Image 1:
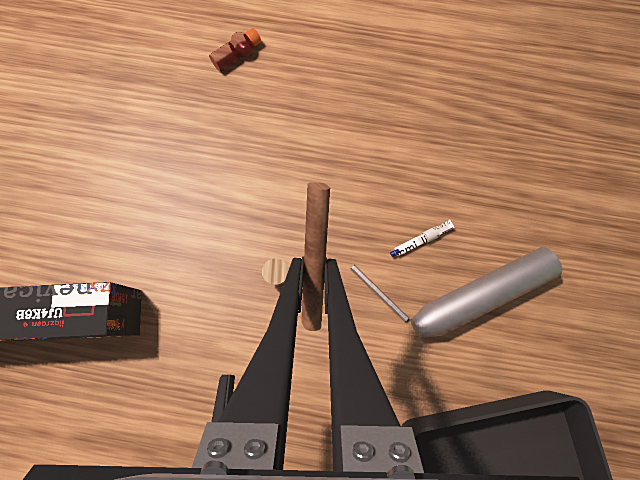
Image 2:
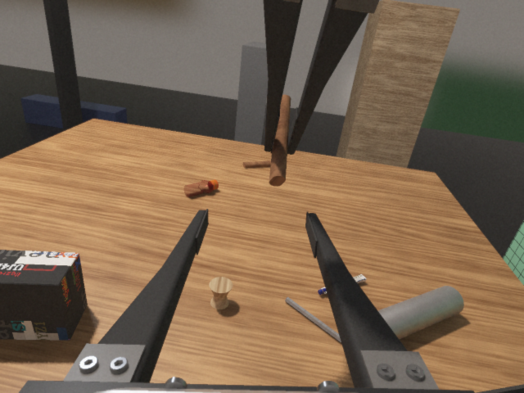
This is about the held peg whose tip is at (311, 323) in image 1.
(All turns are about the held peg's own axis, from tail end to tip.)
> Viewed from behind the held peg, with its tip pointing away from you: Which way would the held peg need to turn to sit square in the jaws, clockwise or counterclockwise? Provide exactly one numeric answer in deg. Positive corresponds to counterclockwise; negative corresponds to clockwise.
-16
